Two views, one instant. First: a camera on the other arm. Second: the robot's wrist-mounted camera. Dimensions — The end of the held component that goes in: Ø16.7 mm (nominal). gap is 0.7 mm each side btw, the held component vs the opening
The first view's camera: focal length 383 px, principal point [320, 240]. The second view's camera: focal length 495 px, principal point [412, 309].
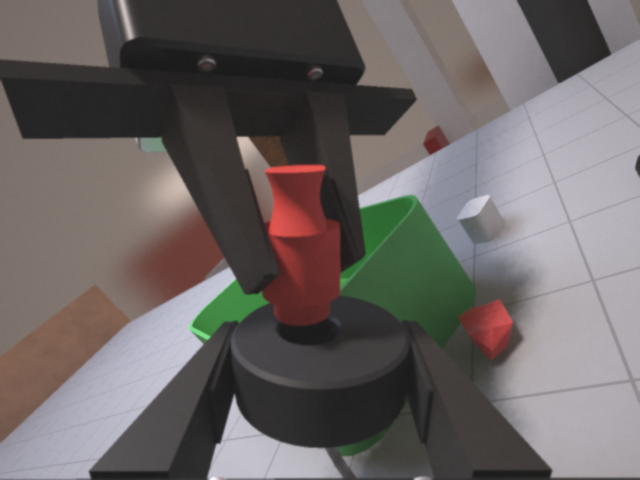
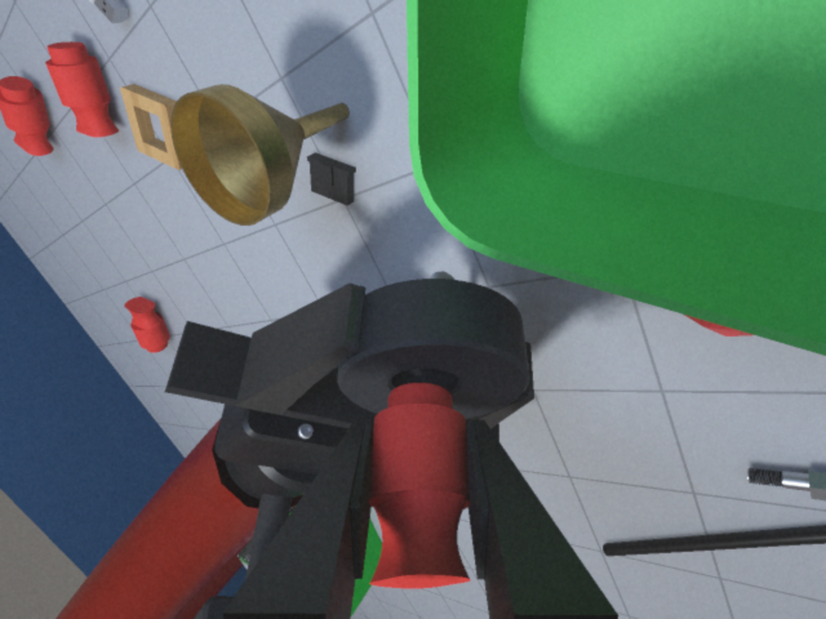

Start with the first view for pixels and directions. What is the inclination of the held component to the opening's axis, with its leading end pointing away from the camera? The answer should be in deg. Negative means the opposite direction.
-2
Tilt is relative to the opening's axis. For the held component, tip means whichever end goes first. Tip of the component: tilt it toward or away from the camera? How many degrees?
Away, 2°
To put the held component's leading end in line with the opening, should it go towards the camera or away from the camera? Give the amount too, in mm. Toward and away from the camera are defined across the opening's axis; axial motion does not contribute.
1.2 mm towards
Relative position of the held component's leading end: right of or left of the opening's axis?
left
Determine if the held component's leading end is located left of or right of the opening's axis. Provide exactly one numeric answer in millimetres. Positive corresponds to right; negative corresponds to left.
-2.1
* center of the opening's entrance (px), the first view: [309, 327]
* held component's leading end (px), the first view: [302, 313]
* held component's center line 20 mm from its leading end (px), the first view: [299, 248]
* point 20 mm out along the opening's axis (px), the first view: [308, 264]
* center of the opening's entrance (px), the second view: [424, 385]
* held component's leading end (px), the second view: [420, 396]
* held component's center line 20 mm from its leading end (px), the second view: [419, 474]
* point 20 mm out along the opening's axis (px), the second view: [425, 459]
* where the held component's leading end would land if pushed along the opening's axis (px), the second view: [420, 381]
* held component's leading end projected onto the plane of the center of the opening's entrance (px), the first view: [302, 325]
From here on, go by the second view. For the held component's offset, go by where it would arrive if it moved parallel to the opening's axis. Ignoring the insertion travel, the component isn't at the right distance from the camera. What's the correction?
Move it farther from the camera.
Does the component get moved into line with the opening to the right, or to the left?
right
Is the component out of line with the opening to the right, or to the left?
left
